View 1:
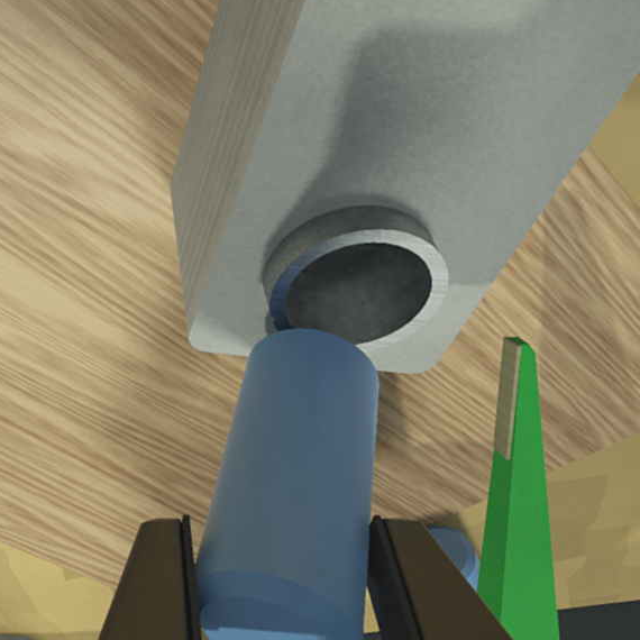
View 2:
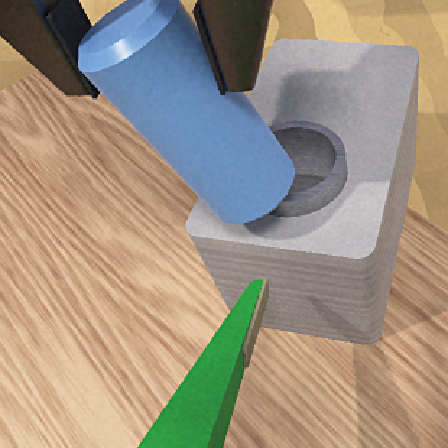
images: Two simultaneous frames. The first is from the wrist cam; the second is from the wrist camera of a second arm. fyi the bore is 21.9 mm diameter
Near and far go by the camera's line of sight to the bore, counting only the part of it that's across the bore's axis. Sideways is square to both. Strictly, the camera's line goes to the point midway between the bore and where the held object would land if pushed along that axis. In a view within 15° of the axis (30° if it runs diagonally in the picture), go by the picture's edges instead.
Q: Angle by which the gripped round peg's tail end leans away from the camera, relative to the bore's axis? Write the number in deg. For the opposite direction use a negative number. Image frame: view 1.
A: -10
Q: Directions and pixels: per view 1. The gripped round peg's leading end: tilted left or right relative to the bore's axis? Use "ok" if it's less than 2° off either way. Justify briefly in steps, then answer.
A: Leading end at (312, 367)
30 mm back along its center line: (285, 532)
If it were straight, that would be at (364, 549)
The difference has a component of 68.6 px left
At about 7.88 px/mm, that's 68.6 / 7.88 = 8.7 mm
Its tail end leans asin(8.7 / 30) = 17° that way, so its leading end points right
So: Right
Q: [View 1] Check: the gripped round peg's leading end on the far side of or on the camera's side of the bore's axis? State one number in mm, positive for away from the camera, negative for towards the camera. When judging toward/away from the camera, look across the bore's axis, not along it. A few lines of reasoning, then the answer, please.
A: View 1: leading end at (312, 367), bore at (357, 297)
View 2: leading end at (258, 192), bore at (290, 158)
Let g be the gap along the axis, d the offset away from view 1's camera, and s the offset to the right in view 1
s ≈ -9.8 mm
In view 1 it looks 8.4 mm out along the axis: 0.74 g + 0.67 d + 0.04 s = 8.4
In view 2 it looks -5.7 mm out along the axis: 0.71 g - 0.7 d + 0.09 s = -5.7
Solving: g = 2.9 mm, d = 9.9 mm
So: 9.9
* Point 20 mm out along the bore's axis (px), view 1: (399, 404)
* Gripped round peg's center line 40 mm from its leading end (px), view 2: (136, 41)
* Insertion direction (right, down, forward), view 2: [0.08, 0.59, 0.80]
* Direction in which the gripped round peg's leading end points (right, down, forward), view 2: [0.40, 0.59, 0.70]
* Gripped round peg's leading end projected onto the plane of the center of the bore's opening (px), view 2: (261, 201)
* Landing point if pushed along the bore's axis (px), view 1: (308, 354)
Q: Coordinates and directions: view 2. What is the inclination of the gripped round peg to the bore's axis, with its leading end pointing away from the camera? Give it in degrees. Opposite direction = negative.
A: -9
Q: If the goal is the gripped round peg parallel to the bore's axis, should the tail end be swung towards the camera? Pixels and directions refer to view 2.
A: Yes
